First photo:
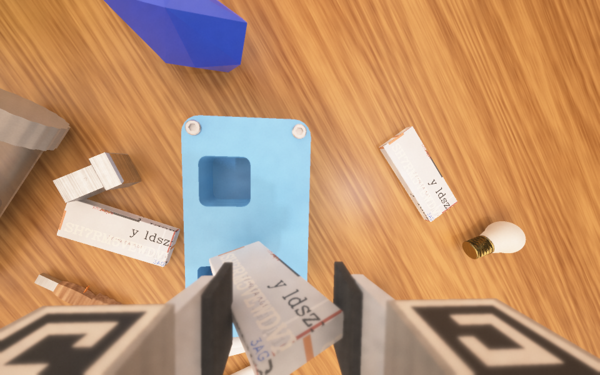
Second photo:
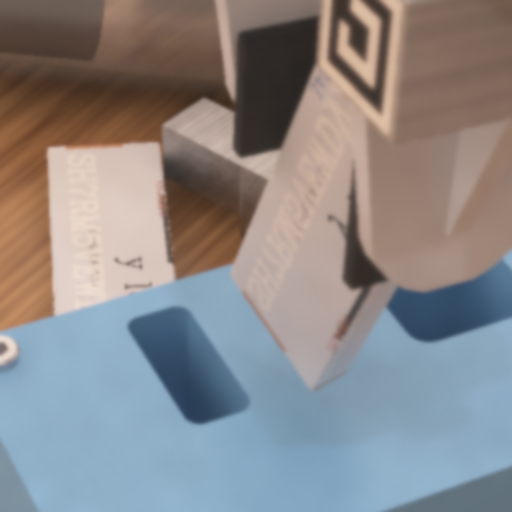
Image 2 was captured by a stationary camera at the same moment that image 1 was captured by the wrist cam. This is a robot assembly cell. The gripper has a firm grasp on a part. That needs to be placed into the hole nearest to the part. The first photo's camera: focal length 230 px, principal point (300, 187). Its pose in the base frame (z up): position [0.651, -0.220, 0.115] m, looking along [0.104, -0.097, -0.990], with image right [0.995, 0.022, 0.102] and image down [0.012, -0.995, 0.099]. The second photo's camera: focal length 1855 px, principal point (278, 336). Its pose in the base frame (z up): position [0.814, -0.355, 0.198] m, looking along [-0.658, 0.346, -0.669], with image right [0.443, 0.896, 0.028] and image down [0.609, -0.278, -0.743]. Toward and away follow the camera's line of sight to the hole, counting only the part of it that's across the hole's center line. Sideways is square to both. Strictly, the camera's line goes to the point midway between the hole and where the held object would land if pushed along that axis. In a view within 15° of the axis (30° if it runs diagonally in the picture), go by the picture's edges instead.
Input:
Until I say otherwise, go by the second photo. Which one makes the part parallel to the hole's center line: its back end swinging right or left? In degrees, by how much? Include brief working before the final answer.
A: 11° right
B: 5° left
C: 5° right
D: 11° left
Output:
Leading end at (287, 323)
30 mm back along its center line: (336, 224)
If it were straight, that would be at (294, 158)
The difference has a component of 41.2 px right
At about 7.44 px/mm, that's 41.2 / 7.44 = 5.5 mm
Its back end leans asin(5.5 / 30) = 11° that way, so its leading end points left
Answer: D

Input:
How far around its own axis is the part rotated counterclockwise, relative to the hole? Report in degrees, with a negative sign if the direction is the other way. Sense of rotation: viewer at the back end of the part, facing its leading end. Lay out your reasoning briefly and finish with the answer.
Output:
Across its leading end, its midline runs from (246, 264) to (330, 382)
Matched to the hole, that would run from (258, 259) to (317, 388)
So it's rolled about 11° counterclockwise
Answer: 11

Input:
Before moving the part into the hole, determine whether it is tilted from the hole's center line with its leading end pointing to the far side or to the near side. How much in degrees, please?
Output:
far side, 22°

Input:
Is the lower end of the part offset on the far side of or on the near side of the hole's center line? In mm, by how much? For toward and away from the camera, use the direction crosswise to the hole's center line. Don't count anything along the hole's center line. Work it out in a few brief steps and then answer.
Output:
The second photo: leading end at (287, 323), hole at (187, 363)
The first photo: leading end at (236, 256), hole at (225, 276)
Let g be the gap along the axis, d the offset away from the second photo's camera, and s the offset to the right in the second photo
s ≈ 14.8 mm
In the second photo it looks 5.8 mm out along the axis: 0.73 g + 0.68 d - 0.02 s = 5.8
In the first photo it looks 0.7 mm across the axis (right is positive): -1.0 d + 0.04 s = 0.7
Solving: g = 8.5 mm, d = -0.1 mm
Answer: near side, 0.1 mm

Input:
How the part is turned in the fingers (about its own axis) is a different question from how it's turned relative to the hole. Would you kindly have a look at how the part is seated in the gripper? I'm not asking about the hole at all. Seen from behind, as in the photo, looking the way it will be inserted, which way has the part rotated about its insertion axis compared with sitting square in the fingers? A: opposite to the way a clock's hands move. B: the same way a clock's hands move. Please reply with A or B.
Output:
A

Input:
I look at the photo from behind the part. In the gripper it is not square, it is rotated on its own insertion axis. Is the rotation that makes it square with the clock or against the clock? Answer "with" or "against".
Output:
with

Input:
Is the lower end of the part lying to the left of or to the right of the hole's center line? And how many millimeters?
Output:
right, 14.8 mm

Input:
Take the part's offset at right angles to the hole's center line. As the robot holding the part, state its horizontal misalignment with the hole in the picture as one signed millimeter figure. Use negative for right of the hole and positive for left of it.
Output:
-14.8 mm
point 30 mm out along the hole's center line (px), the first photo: (206, 319)
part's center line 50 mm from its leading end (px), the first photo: (290, 327)
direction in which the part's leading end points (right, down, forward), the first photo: [-0.50, -0.09, 0.86]
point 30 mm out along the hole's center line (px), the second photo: (186, 205)
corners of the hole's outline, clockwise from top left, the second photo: (122, 321), (184, 302), (255, 407), (191, 428)
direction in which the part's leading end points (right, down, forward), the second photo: [-0.21, 0.43, 0.88]
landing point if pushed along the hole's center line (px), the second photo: (286, 365)
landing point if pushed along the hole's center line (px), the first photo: (239, 249)
